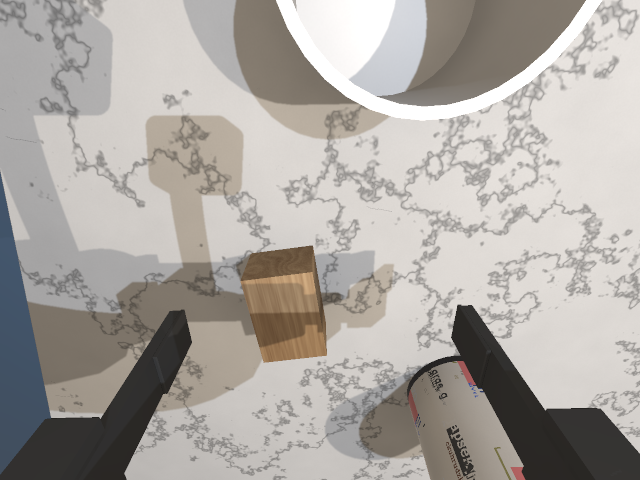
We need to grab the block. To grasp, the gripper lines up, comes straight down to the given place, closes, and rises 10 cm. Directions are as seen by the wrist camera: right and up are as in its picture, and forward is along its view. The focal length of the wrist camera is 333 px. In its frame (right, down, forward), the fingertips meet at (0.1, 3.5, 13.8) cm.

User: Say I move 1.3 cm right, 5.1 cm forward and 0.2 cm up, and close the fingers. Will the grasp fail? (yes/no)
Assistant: no
